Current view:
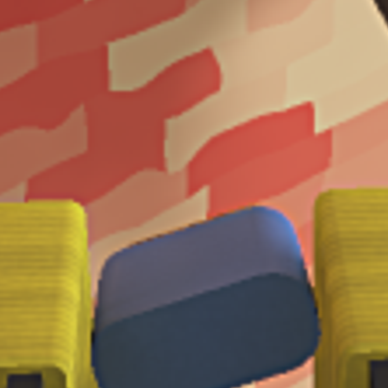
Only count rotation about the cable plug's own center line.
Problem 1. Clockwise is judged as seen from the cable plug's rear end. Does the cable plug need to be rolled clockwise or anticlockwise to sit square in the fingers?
Clockwise
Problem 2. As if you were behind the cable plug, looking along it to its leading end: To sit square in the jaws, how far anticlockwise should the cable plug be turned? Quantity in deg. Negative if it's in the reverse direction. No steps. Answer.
-15.9
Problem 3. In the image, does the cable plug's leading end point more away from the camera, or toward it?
Away
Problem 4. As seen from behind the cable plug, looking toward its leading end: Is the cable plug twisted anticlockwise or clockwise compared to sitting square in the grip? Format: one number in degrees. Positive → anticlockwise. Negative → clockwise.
15.9
